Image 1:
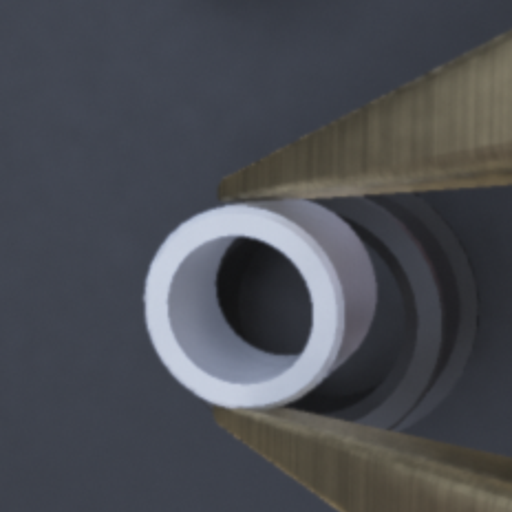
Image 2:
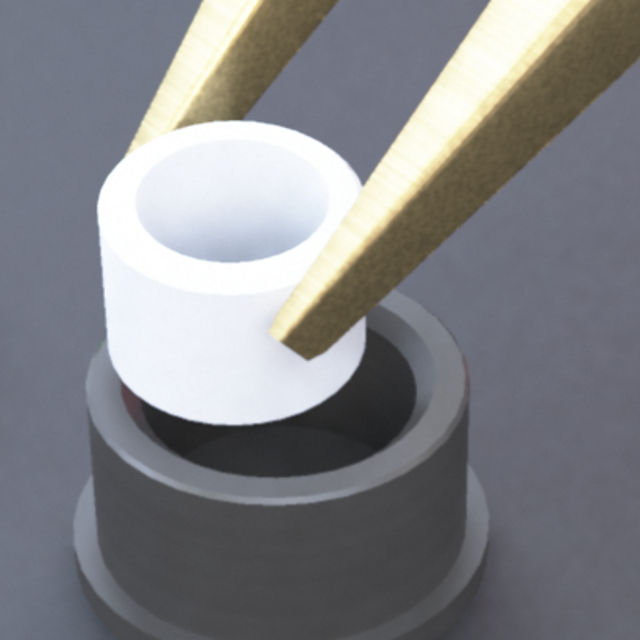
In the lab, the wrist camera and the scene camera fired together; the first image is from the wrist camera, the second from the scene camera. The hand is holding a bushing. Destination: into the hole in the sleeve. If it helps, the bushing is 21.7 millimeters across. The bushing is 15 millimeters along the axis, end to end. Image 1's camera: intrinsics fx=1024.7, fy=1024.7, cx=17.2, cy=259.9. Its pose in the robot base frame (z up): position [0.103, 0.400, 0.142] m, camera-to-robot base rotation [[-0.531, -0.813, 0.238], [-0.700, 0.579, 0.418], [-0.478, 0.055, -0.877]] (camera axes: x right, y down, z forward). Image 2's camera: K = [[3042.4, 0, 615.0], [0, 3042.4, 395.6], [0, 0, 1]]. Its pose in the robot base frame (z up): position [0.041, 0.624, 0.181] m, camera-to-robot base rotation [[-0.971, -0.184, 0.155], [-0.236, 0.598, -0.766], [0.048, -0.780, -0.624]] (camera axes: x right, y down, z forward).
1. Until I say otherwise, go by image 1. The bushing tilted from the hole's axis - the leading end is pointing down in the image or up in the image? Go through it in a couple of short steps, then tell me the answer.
Leading end at [280, 289]
10 mm back along its center line: [253, 302]
If it were straight, that would be at [257, 296]
The difference has a component of 6.5 px down in the image
At about 9.16 px/mm, that's 6.5 / 9.16 = 0.7 mm
Its back end leans asin(0.7 / 10) = 4° that way, so its leading end points up in the image
So: up
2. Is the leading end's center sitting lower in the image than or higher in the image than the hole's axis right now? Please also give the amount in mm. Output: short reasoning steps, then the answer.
Leading end at [280, 289], hole at [298, 319]
Gap along the axis ≈ 2.7 mm
Pushed straight in, it lands at [286, 287]
Its miss has a component of 31.9 px up in the image
Scale that way ≈ 8.35 px/mm
Offset = 31.9 / 8.35 = 3.8 mm
So: 3.8 mm higher
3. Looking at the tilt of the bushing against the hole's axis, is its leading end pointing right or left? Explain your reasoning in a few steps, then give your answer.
Leading end at [280, 289]
10 mm back along its center line: [253, 302]
If it were straight, that would be at [257, 296]
The difference has a component of 4.0 px left
At about 9.11 px/mm, that's 4.0 / 9.11 = 0.4 mm
Its back end leans asin(0.4 / 10) = 2° that way, so its leading end points right
So: right
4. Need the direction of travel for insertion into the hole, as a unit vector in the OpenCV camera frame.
[0.48, -0.06, 0.88]
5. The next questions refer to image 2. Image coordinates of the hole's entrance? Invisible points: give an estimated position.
[278, 376]
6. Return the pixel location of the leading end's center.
[237, 335]
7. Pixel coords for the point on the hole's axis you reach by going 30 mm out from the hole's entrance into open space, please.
[270, 78]
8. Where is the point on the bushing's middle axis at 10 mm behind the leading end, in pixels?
[234, 246]
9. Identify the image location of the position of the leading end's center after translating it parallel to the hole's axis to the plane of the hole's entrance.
[238, 360]
